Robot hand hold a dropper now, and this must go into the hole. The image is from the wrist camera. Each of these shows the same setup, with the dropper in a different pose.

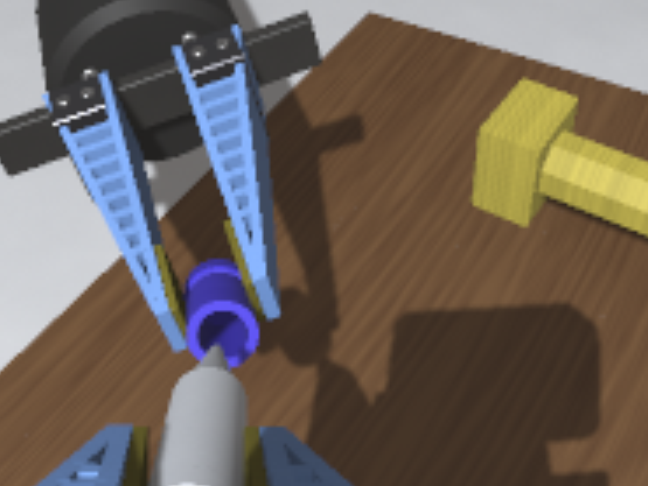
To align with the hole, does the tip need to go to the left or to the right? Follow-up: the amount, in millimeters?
right, 1.7 mm

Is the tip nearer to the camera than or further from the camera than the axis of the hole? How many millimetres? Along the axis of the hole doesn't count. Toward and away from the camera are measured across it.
nearer, 3.4 mm

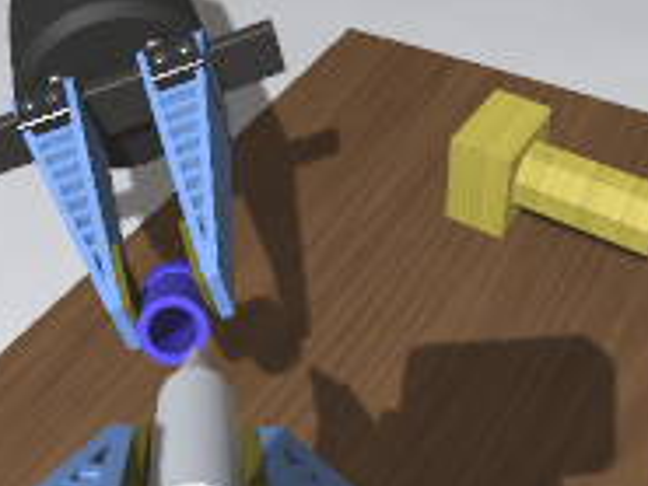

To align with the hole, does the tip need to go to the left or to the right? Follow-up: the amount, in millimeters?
left, 5.8 mm

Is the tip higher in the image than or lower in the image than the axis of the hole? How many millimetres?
higher, 1.7 mm

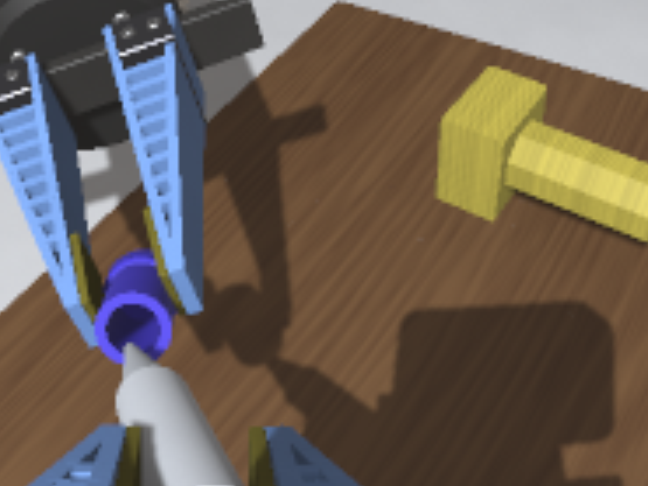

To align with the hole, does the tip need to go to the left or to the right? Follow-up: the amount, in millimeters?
left, 0.4 mm

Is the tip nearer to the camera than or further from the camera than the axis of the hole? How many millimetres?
further, 1.5 mm
